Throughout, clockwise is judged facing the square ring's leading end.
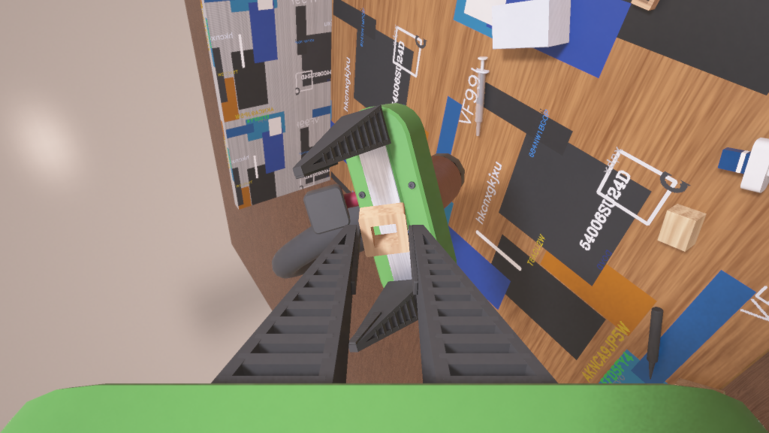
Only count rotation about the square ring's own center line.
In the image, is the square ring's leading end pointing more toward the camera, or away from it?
Away
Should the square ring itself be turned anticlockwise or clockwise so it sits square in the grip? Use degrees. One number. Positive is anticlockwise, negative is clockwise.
8
